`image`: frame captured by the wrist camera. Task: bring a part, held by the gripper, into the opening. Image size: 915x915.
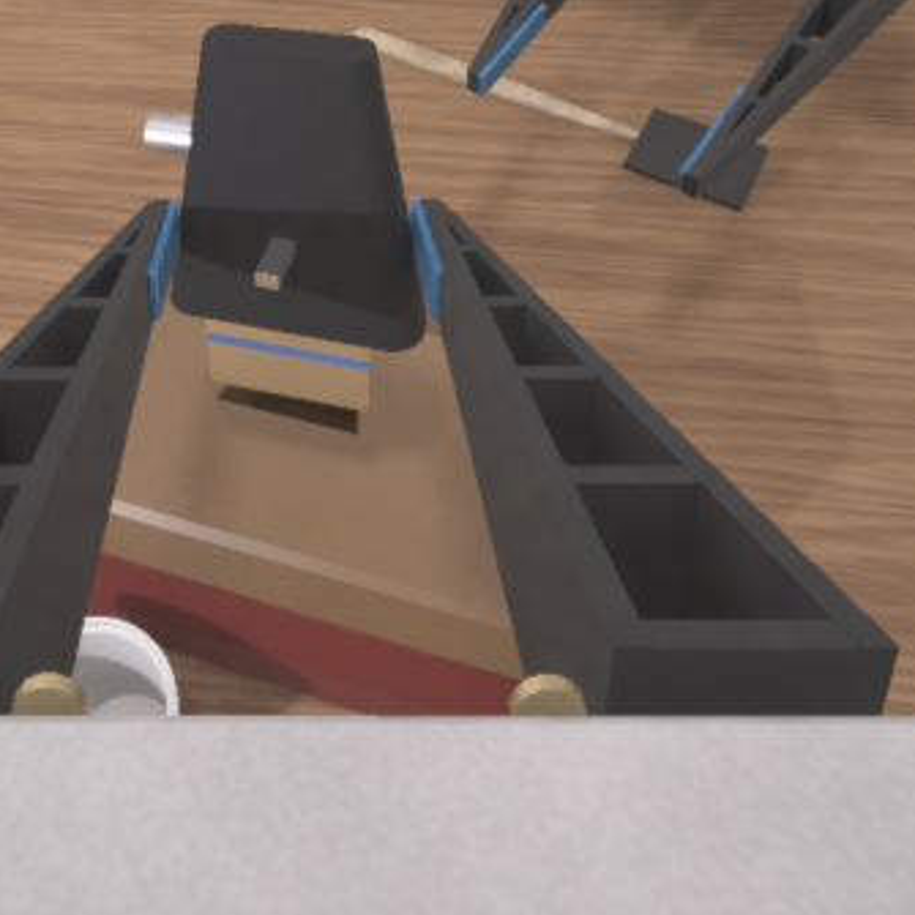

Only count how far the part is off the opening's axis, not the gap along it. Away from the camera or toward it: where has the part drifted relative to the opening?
Toward it

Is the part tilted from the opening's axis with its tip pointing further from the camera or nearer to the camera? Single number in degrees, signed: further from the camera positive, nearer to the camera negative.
-4

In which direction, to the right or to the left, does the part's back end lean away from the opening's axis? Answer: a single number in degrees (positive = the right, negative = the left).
-1
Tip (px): x=298, y=370
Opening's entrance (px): x=297, y=388
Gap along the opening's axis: 2.18 cm
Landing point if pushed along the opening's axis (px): x=299, y=433
